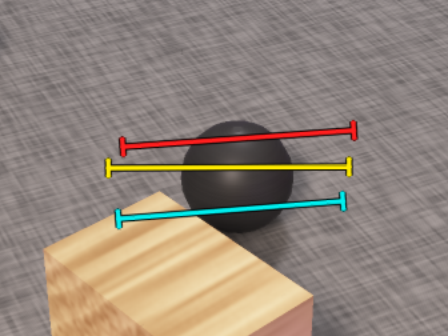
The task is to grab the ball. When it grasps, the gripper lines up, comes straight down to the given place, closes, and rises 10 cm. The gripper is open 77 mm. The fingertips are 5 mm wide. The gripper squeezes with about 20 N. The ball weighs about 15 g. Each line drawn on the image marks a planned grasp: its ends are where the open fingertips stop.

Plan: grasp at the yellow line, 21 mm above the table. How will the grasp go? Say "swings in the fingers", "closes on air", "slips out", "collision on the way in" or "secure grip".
secure grip
